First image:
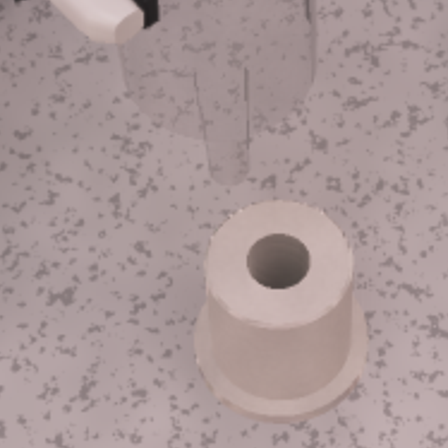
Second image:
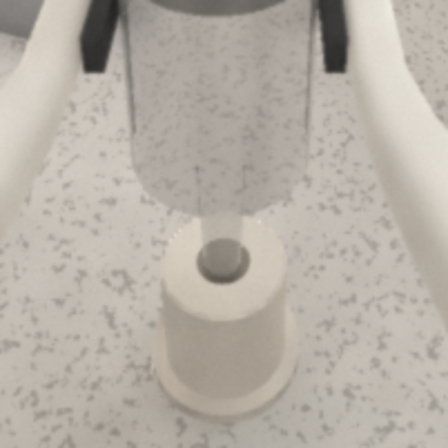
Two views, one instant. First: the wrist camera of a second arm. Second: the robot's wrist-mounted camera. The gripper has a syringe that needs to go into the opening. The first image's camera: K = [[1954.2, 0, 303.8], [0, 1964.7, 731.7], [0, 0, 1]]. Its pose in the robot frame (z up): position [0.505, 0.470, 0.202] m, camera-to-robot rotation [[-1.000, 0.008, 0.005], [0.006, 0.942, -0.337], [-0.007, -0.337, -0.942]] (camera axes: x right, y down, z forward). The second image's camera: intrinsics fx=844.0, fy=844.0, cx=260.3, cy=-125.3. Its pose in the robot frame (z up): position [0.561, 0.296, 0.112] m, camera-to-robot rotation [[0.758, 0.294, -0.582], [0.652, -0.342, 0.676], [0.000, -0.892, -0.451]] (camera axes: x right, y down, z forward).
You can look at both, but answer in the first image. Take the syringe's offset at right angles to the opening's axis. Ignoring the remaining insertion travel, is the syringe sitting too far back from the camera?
Yes.
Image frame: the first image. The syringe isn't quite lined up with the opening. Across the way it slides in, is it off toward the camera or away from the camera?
away
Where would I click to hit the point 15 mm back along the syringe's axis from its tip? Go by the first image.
(221, 76)
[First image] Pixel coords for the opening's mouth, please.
(278, 261)
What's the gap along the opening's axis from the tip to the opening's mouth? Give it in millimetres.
9.3 mm
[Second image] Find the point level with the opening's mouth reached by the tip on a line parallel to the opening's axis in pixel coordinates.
(223, 311)
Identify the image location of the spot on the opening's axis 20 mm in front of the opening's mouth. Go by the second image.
(219, 145)
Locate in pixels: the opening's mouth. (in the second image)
(223, 260)
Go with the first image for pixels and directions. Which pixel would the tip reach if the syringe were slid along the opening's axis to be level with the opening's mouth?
(233, 220)
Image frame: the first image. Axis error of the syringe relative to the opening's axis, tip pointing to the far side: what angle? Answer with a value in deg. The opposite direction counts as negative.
0
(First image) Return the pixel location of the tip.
(229, 168)
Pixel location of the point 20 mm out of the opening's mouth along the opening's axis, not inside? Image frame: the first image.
(274, 147)
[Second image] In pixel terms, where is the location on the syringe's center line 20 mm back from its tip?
(220, 130)
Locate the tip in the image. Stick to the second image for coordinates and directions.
(222, 259)
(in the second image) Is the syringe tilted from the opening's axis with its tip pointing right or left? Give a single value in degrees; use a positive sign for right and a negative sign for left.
-1
